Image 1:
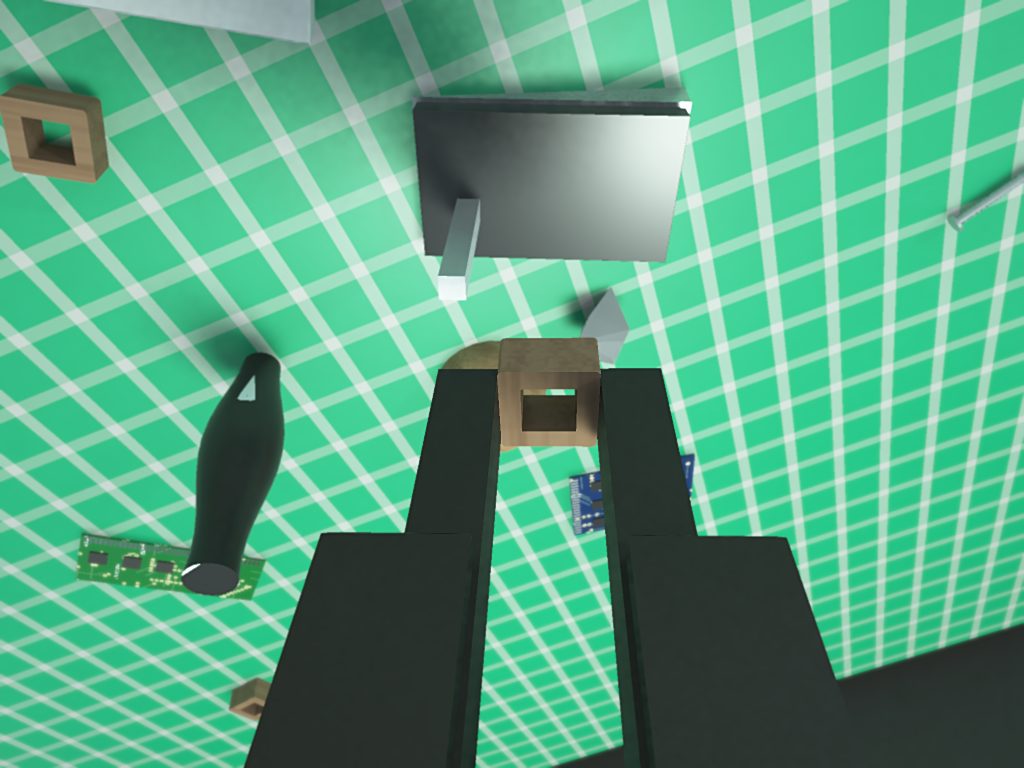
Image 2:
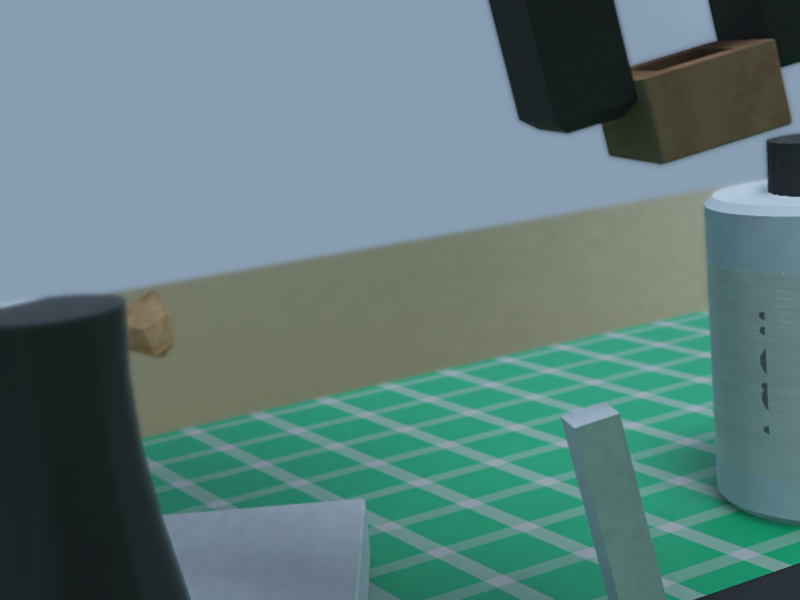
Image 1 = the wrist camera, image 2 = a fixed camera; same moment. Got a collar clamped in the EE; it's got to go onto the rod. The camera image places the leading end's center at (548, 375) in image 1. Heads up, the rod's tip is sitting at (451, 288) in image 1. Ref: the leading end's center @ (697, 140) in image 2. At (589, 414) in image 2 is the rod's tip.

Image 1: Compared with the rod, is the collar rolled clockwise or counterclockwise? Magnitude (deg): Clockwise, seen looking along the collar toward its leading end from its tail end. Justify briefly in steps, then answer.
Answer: Across its leading end, its midline runs from (502, 375) to (595, 375)
Matched to the rod, that would run from (502, 373) to (595, 376)
So it's rolled about 3° counterclockwise
So: Counterclockwise, 3 deg

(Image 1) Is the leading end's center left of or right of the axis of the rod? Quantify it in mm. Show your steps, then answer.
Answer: Leading end at (548, 375), rod at (451, 288)
Gap along the axis ≈ 34.9 mm
Pushed straight on, it lands at (548, 293)
Its miss has a component of 96.5 px right
Scale that way ≈ 3.78 px/mm
Offset = 96.5 / 3.78 = 25.5 mm
So: Right, 25.5 mm

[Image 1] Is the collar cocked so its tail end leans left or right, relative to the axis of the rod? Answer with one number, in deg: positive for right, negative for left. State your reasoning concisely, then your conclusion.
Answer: Leading end at (548, 375)
10 mm back along its center line: (548, 404)
If it were straight, that would be at (548, 404)
The difference has a component of 0.0 px left
At about 4.71 px/mm, that's 0.0 / 4.71 = 0.0 mm
Its tail end leans asin(0.0 / 10) = 0° that way
So: 0
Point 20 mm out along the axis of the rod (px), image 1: (442, 331)
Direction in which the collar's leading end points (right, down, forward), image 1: [0.04, -0.63, 0.78]
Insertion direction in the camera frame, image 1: [0.04, -0.63, 0.78]
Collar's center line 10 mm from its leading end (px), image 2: (682, 73)
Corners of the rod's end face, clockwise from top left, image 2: (560, 416), (604, 401), (619, 413), (574, 428)
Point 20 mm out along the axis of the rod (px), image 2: (556, 288)
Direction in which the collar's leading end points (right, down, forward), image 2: [0.27, 0.94, 0.21]
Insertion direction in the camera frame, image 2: [0.27, 0.94, 0.21]
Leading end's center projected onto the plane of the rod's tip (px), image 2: (749, 364)
